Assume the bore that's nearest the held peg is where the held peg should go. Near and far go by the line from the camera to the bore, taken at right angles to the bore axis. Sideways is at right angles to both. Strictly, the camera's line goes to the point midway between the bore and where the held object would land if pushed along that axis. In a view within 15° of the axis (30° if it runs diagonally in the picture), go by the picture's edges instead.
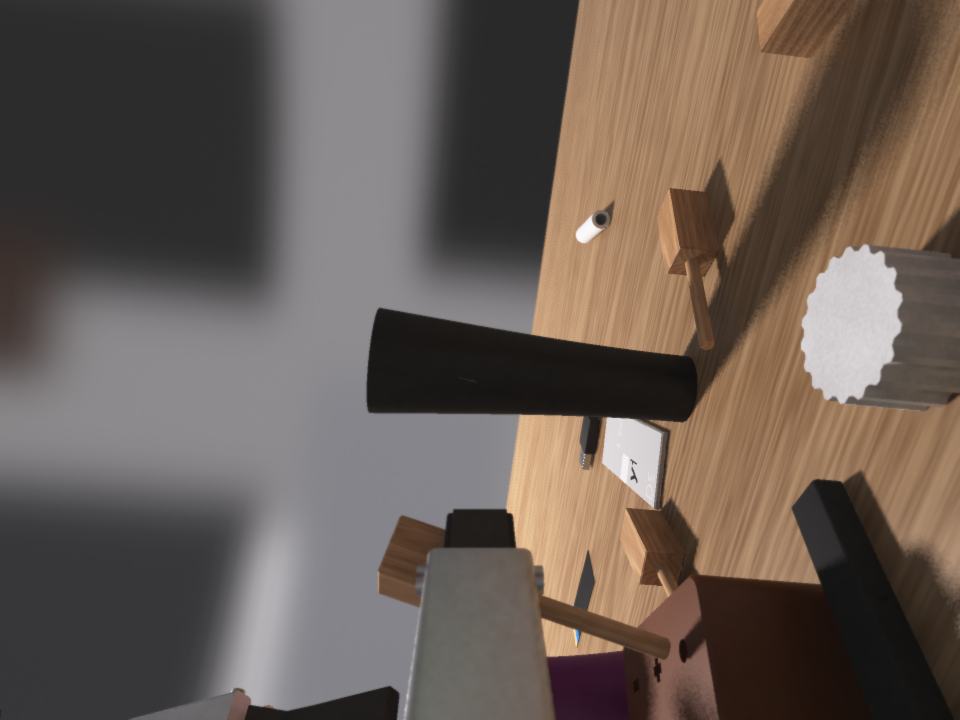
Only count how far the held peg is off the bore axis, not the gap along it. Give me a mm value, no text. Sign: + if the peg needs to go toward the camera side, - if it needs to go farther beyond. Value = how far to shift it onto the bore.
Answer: 1.1

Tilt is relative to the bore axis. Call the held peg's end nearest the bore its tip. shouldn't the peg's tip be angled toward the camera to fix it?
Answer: no

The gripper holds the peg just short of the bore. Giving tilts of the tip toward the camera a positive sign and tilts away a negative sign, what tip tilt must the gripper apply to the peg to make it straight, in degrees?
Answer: -2°

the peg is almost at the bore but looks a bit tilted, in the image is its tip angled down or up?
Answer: its tip is angled down.

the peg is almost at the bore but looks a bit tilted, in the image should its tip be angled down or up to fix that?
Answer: its tip should be angled up.

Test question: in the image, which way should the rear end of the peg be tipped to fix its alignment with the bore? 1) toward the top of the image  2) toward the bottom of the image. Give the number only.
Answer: 2
